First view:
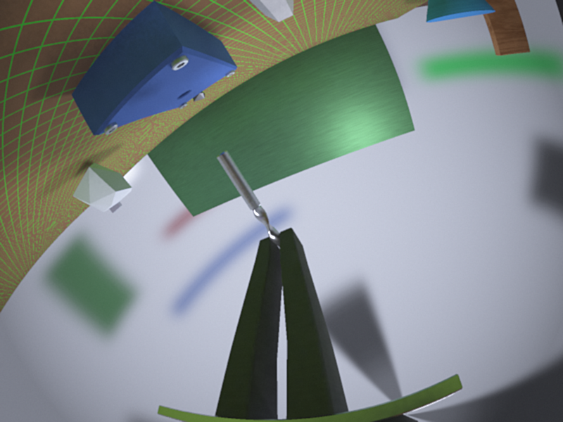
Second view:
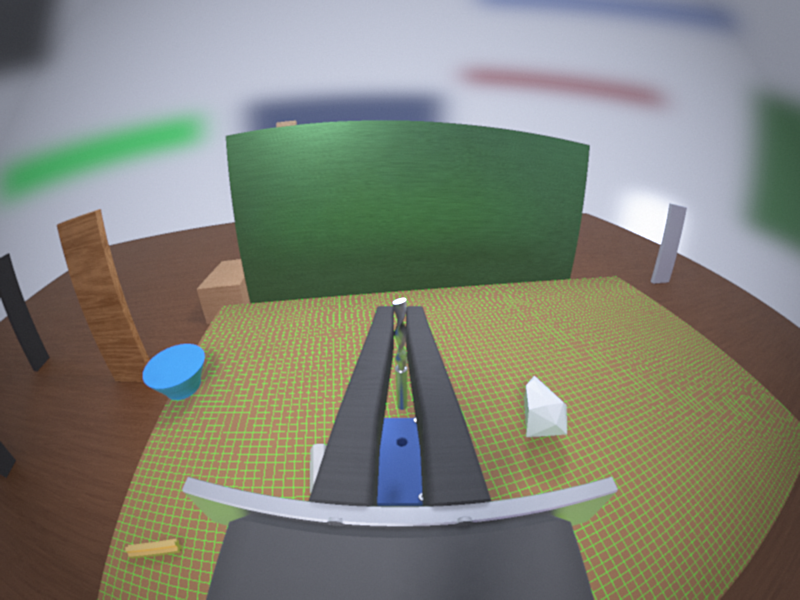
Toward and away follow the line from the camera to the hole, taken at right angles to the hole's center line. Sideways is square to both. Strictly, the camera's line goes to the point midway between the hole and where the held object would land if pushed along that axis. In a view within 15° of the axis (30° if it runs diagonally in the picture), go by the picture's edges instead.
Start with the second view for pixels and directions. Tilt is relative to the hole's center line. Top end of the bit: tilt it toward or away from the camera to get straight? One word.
away
